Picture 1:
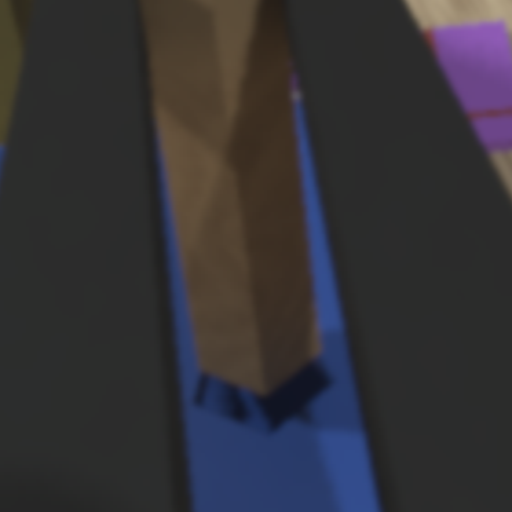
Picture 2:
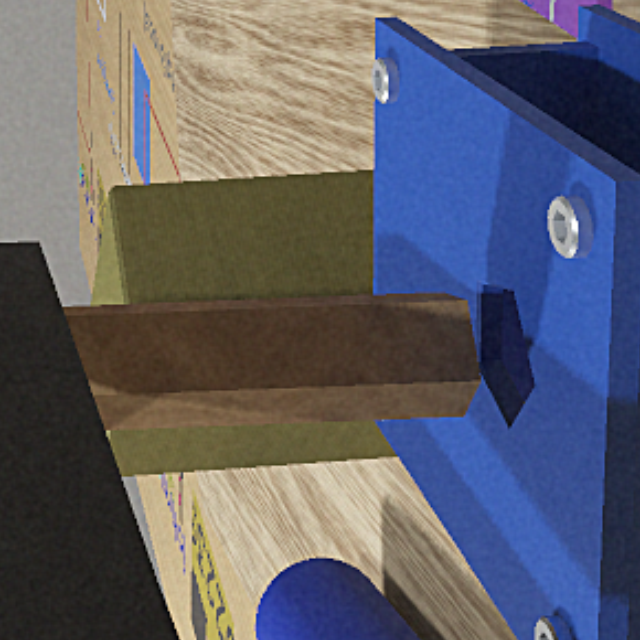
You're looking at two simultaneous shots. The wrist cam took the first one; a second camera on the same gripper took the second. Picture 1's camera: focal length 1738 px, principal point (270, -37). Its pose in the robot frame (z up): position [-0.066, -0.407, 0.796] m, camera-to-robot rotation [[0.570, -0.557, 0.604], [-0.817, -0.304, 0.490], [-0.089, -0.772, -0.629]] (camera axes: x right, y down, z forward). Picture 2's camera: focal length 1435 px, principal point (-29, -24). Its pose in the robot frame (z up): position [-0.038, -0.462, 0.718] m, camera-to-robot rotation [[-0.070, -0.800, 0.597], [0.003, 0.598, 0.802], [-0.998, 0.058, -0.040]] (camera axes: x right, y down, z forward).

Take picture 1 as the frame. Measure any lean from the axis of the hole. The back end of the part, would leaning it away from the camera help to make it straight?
No
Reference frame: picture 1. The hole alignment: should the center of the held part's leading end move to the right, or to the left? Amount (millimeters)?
0.0 mm
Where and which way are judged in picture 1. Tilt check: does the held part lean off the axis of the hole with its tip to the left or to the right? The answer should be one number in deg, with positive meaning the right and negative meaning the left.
0
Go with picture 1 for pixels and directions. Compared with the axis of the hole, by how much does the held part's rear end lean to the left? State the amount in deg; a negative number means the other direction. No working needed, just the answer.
0
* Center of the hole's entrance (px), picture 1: (261, 373)
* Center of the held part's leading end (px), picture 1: (258, 345)
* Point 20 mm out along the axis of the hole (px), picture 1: (239, 224)
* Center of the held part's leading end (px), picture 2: (458, 349)
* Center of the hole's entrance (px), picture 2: (501, 348)
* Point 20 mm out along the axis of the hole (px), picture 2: (277, 364)
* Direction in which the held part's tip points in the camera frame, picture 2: [1.00, -0.04, -0.01]
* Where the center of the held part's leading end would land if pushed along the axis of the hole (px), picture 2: (499, 346)
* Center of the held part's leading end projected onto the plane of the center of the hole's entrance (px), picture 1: (262, 371)
